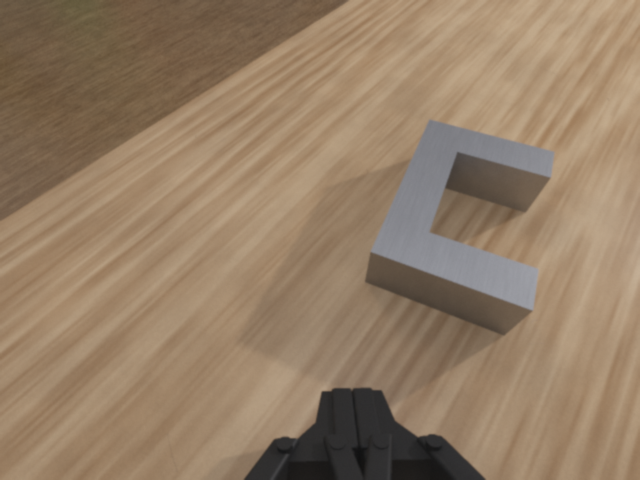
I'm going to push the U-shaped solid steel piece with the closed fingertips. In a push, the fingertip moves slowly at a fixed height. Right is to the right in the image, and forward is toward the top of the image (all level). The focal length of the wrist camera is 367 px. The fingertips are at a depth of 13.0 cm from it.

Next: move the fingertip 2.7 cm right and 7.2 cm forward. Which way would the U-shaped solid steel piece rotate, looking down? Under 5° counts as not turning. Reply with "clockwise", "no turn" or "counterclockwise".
clockwise

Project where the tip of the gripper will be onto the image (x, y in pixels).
(402, 236)

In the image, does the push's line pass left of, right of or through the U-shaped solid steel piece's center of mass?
Left of it

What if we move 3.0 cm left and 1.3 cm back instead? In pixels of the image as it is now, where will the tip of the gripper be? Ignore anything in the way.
(262, 446)
